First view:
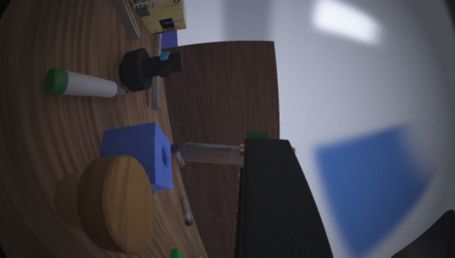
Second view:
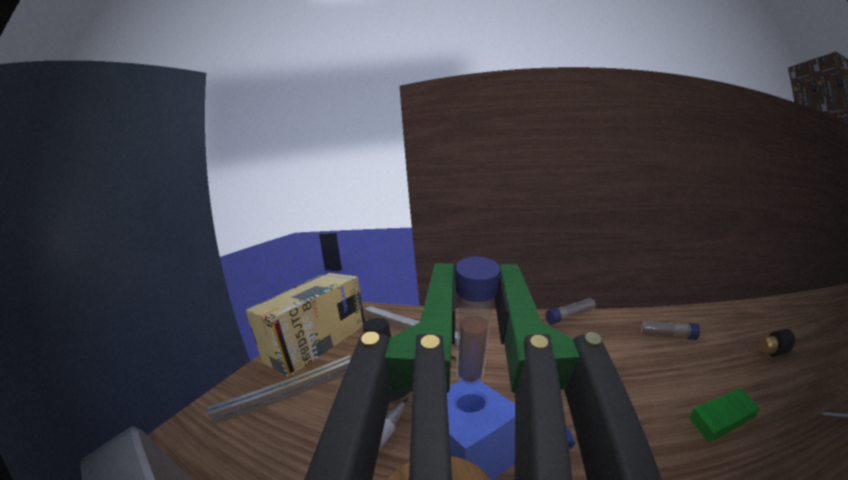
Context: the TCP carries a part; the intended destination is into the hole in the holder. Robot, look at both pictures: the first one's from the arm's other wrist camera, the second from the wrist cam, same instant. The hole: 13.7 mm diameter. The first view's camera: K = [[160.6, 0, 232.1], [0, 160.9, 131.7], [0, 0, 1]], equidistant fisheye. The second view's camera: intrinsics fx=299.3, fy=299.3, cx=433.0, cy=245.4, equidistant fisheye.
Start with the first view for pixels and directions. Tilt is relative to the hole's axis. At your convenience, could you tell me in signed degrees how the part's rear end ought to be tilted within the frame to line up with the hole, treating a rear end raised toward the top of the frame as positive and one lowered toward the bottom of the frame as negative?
+11°

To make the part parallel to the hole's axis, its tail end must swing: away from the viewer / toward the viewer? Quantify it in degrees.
Away, 10 degrees

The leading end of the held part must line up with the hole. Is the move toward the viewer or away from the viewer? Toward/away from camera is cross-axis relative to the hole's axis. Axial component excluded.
Toward

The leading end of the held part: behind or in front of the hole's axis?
Behind
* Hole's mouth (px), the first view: [165, 155]
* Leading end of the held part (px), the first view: [185, 151]
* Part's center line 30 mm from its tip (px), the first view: [228, 154]
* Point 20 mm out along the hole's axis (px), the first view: [193, 152]
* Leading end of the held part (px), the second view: [469, 374]
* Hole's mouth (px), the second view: [470, 400]
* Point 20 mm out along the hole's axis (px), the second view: [469, 368]
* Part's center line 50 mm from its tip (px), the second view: [476, 287]
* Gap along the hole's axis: 14.4 mm
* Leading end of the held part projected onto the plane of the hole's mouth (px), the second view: [470, 397]
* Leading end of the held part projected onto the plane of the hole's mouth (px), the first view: [166, 153]

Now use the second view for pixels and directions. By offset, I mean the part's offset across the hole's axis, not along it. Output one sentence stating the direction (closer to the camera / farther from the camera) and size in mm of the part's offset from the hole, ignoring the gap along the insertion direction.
The part is 2.5 mm farther from the camera.

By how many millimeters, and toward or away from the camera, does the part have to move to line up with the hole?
2.5 mm toward the camera.

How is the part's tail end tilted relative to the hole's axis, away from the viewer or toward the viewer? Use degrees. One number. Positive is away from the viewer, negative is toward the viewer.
-14

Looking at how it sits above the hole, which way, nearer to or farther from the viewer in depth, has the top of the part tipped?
Toward the viewer

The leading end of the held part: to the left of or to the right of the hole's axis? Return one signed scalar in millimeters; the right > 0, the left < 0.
-0.1
